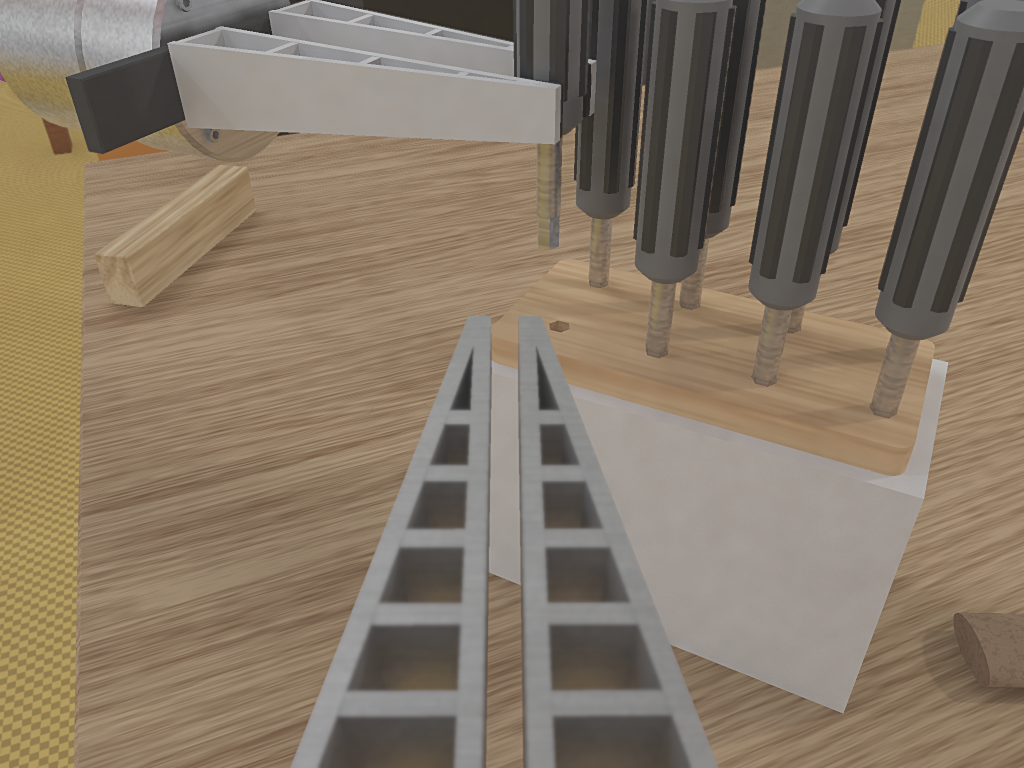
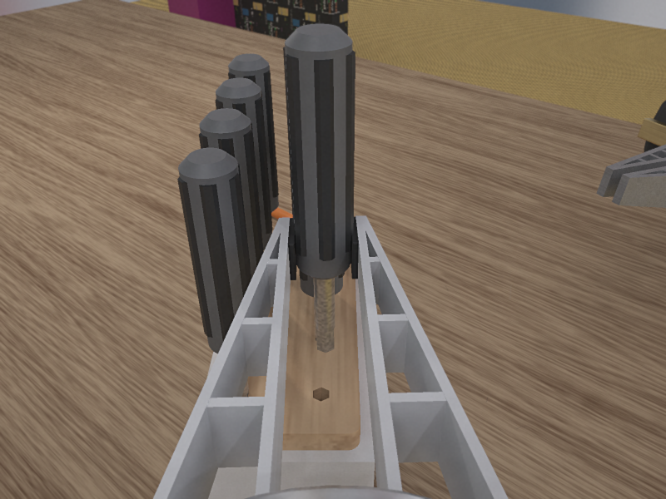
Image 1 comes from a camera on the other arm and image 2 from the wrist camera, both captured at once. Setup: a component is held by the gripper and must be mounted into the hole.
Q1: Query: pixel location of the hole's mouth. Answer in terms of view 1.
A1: [559, 326]
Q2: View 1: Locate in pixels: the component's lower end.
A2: [547, 245]
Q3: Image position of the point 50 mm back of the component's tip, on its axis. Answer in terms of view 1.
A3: [550, 66]
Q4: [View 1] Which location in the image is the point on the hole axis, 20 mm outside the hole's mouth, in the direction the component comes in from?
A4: [560, 268]
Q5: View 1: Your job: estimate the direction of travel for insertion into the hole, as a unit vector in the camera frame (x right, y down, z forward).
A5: [0.01, 0.81, 0.58]
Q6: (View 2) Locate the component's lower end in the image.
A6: [325, 346]
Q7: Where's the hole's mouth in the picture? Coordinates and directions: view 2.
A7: [321, 394]
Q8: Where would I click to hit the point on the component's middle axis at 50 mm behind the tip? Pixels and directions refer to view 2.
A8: [322, 226]
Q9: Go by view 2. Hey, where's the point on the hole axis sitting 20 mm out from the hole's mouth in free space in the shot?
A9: [319, 356]
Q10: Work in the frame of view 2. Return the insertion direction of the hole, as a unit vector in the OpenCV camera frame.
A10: [0.01, 0.83, 0.56]
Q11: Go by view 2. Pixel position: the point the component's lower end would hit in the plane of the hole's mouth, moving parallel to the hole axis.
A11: [326, 400]
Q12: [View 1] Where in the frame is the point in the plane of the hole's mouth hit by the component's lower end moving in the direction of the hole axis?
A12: [546, 327]
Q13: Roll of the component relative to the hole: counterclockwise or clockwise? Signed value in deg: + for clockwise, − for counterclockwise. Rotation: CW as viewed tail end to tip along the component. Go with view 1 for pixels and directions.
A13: -2
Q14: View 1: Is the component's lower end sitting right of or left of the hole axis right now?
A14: Left
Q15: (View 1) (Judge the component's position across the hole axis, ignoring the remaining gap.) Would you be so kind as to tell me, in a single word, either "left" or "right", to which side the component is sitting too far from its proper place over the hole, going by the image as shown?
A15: left
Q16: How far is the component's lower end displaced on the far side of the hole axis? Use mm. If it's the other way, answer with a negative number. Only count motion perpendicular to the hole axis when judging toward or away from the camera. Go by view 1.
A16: -1
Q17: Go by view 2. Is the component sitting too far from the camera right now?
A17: No
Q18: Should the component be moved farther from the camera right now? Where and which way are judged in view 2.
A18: Yes
